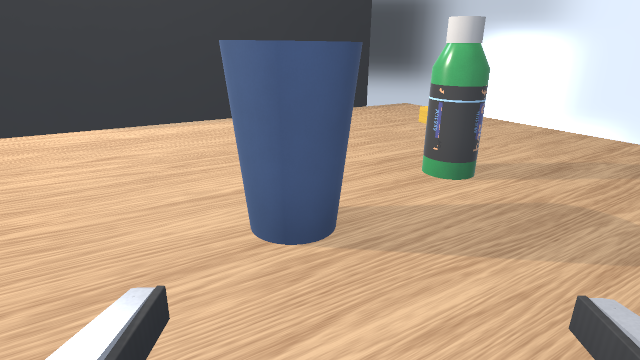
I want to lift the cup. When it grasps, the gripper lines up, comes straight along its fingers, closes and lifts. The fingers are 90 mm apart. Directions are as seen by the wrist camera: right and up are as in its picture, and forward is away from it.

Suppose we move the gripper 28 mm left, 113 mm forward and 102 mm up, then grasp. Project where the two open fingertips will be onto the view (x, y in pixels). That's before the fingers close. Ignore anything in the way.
[199, 35] and [374, 37]

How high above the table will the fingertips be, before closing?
111 mm

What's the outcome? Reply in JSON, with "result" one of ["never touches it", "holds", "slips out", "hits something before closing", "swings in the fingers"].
{"result": "holds"}

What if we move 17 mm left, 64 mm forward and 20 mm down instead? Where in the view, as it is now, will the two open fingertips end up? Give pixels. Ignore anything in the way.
[187, 302] and [419, 307]

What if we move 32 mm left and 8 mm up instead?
[28, 263] and [429, 273]

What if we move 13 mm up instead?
[168, 245] and [571, 253]

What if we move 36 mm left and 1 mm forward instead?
[14, 300] and [409, 309]

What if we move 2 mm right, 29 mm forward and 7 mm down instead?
[213, 294] and [516, 301]

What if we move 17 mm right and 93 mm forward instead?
[283, 239] and [479, 243]
